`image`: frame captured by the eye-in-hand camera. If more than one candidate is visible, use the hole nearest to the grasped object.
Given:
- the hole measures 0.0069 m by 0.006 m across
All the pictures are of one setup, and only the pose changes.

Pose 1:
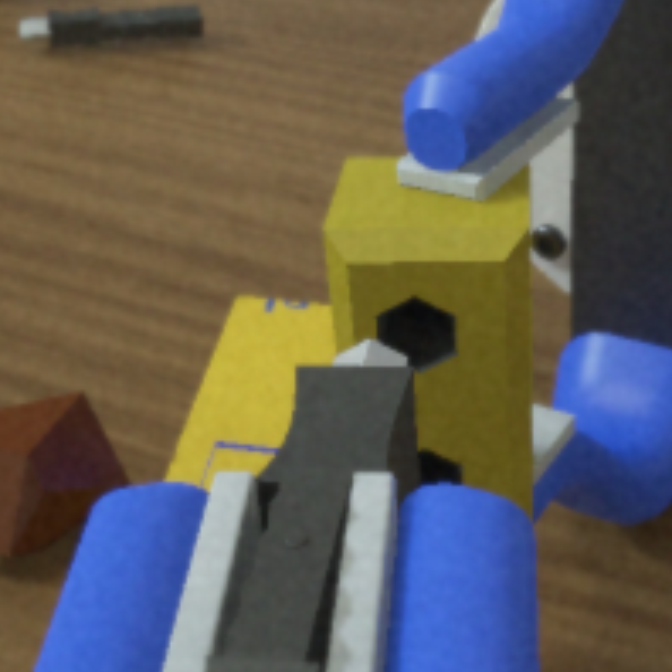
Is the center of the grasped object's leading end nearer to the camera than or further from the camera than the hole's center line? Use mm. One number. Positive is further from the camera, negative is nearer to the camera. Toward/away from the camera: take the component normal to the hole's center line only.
-3.6
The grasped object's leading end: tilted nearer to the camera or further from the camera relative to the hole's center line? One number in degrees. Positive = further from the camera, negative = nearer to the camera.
2
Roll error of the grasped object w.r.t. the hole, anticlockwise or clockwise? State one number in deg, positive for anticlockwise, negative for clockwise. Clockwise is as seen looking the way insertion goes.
-1

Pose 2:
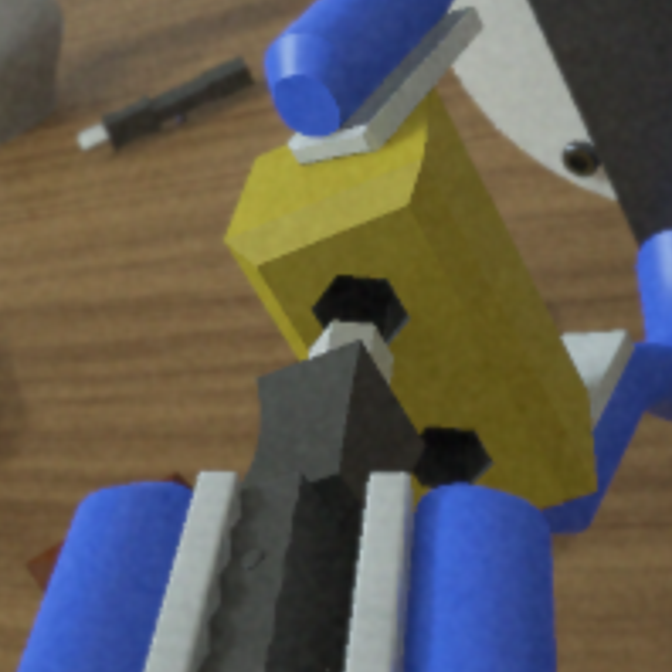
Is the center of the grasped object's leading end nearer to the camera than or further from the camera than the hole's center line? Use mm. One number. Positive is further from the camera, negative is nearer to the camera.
0.3
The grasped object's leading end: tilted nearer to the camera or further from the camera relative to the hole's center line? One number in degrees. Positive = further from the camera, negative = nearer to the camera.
0
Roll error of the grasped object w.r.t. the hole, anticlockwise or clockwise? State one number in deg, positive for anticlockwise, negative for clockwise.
0

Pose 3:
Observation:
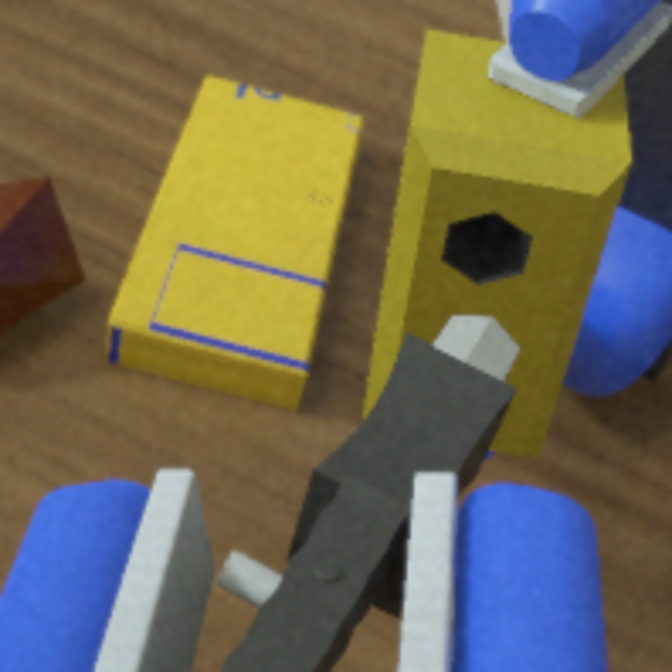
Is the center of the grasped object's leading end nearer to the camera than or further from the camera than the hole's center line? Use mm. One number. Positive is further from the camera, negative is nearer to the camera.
-0.4
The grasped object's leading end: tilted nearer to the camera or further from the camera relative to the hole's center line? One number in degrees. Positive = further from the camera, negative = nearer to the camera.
4
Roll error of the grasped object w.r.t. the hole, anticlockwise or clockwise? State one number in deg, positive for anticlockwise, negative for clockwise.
-6

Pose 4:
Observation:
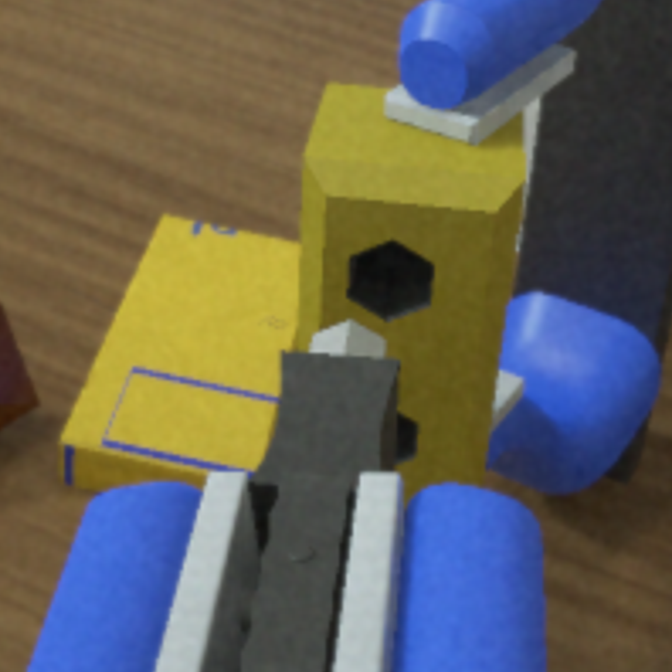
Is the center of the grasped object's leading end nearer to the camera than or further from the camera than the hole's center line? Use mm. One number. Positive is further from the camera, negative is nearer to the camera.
1.9
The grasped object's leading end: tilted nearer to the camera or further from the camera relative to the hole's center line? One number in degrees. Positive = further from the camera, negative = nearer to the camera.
0
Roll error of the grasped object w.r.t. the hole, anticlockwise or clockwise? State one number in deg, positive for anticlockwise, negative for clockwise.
2
